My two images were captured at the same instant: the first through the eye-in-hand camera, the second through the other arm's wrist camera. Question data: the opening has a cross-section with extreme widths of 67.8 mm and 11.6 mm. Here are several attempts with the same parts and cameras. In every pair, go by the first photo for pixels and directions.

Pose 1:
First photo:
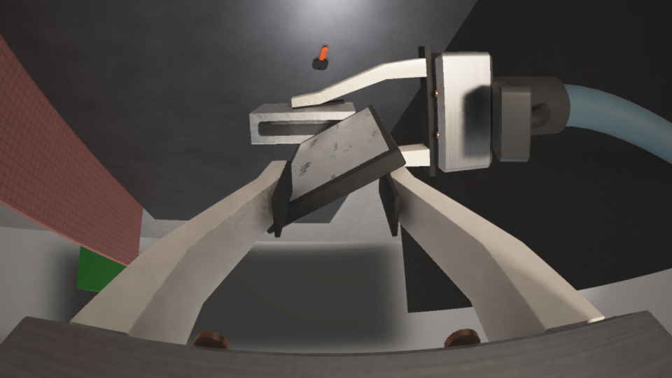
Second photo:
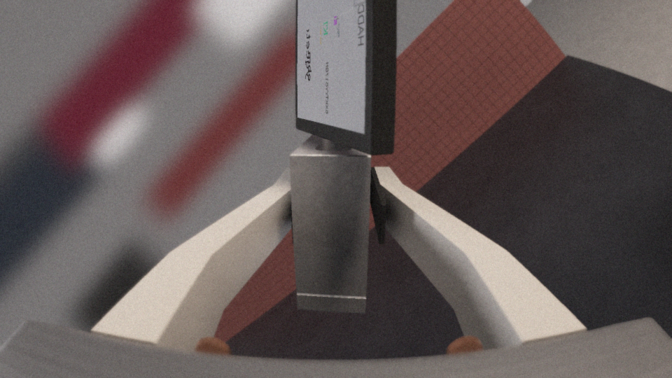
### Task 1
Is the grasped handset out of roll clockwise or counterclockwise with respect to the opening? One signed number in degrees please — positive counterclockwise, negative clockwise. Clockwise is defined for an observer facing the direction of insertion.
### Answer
29
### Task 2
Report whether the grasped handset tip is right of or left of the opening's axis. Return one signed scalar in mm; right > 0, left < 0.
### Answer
25.7
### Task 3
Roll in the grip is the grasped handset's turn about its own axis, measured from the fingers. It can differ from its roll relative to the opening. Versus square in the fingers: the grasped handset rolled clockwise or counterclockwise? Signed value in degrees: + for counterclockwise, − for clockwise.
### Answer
29
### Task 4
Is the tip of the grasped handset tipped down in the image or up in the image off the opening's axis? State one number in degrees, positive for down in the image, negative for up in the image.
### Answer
0

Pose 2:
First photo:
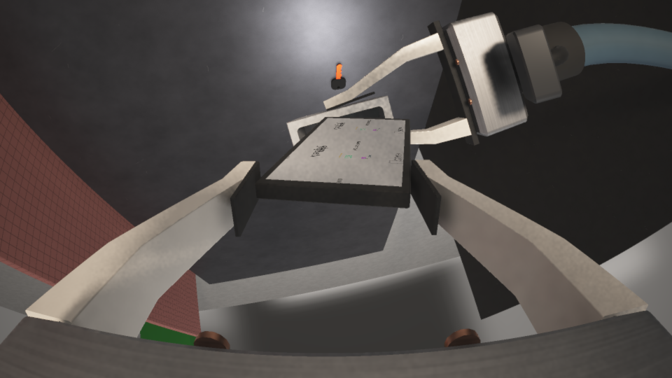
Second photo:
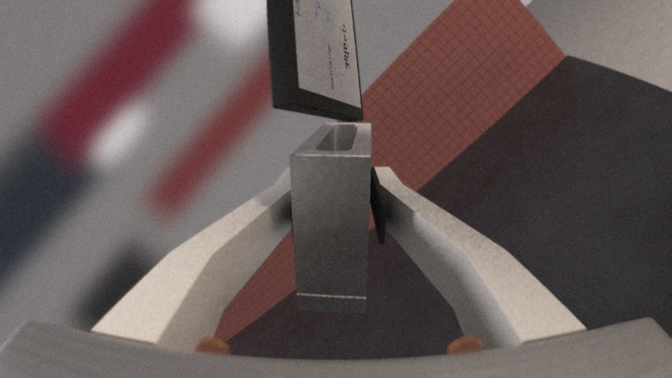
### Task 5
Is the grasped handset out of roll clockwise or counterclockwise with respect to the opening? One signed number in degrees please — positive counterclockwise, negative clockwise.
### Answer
-15
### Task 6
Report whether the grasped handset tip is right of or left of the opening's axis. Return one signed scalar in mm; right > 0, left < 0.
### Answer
19.1
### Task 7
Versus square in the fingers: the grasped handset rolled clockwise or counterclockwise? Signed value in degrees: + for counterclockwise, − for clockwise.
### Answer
1
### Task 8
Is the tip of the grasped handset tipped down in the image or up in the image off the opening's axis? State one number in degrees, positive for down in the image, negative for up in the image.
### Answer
-9
